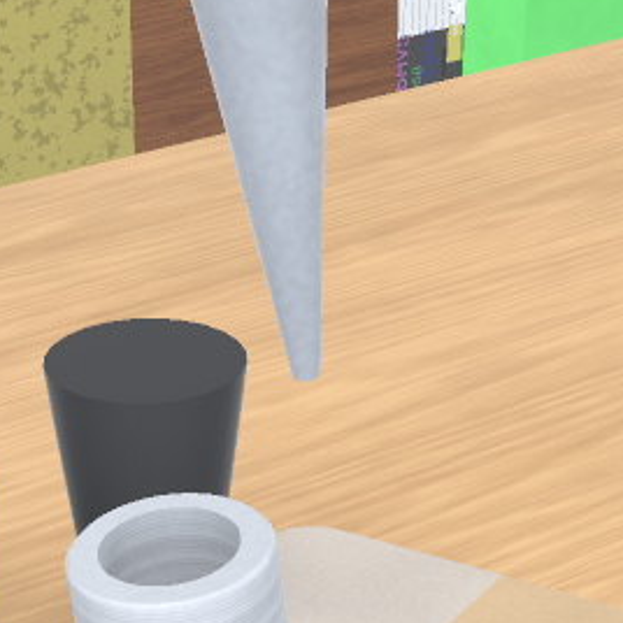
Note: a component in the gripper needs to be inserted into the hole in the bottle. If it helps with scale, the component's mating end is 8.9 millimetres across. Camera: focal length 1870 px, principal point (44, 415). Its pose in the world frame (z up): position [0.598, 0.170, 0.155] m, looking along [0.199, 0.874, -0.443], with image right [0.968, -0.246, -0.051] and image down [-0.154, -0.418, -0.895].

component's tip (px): (306, 375)
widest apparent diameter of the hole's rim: 145 px
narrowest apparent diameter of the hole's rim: 76 px
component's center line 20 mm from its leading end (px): (269, 78)
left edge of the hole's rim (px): (97, 555)
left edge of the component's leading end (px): (292, 377)
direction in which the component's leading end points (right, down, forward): [0.17, 0.88, 0.44]
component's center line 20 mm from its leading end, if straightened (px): (271, 79)
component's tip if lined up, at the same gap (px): (146, 405)
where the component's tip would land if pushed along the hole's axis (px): (322, 516)

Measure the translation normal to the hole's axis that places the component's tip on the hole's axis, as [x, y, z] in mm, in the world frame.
[-10.3, 1.8, -1.2]

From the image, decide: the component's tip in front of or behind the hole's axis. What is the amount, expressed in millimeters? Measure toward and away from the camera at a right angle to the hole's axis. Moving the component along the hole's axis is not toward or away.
behind, 1.1 mm

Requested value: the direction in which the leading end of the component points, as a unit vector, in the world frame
[0.12, -0.02, -0.99]

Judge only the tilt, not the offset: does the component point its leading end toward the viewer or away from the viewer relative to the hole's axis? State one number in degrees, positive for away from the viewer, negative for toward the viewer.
-0.9

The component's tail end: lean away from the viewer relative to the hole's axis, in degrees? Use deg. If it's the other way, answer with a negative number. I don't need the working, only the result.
+0.9

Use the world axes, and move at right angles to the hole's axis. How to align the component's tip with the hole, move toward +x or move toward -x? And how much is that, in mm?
-x, 10.3 mm
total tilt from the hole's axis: 1.0°
